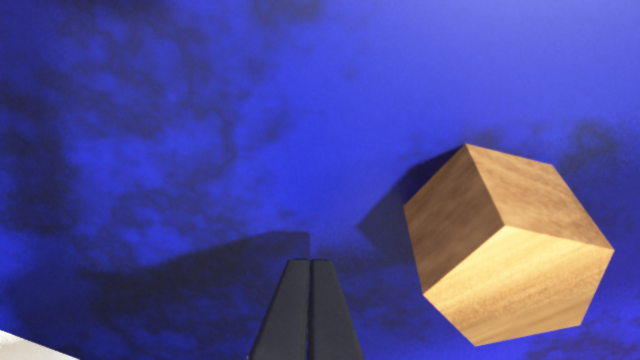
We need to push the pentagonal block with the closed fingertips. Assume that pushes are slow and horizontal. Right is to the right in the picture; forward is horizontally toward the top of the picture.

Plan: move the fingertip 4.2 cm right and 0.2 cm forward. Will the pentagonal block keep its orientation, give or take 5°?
No
